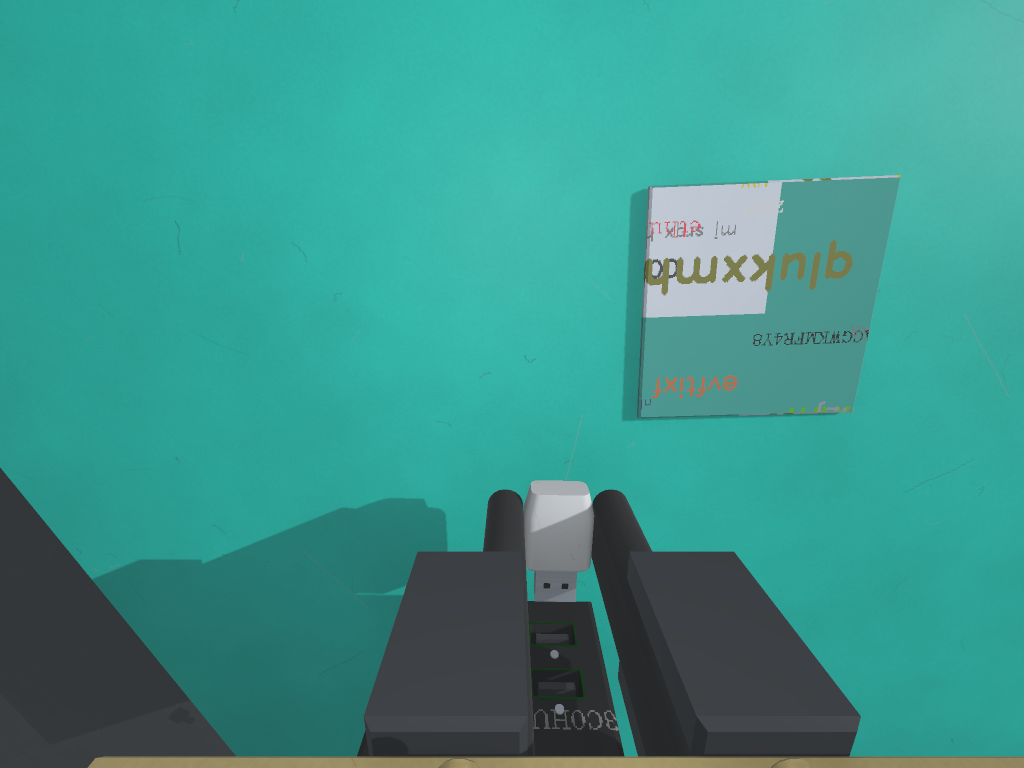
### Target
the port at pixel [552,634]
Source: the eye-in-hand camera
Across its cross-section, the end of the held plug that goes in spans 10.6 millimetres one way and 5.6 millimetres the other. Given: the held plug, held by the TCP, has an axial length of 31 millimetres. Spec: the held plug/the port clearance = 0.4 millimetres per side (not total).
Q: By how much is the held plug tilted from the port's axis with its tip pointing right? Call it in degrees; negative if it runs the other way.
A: -0.8

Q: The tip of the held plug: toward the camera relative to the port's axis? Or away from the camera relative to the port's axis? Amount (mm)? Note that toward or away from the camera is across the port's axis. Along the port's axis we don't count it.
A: Away, 5.2 mm

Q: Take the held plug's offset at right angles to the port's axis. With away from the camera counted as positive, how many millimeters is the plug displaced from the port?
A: 5.2 mm

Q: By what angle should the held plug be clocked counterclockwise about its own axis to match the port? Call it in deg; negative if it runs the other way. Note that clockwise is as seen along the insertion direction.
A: -0.9

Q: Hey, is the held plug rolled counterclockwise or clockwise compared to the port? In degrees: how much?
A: Counterclockwise, 0.9 degrees

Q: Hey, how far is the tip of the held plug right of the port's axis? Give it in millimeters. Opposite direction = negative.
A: 0.0

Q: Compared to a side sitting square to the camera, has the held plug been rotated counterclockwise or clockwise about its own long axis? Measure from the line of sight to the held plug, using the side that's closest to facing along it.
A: Counterclockwise

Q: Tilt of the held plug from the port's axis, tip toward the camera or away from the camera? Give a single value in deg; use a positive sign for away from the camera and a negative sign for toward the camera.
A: -3.3

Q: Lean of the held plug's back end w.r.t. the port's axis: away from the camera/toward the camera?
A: Away
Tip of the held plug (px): (554, 594)
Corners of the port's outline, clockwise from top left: (530, 623), (572, 624), (576, 645), (531, 644)
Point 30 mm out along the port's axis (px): (556, 535)
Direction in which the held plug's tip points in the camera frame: [-0.02, 0.97, 0.23]
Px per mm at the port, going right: 3.9
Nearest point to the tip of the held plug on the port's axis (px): (553, 610)
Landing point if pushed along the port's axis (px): (553, 618)
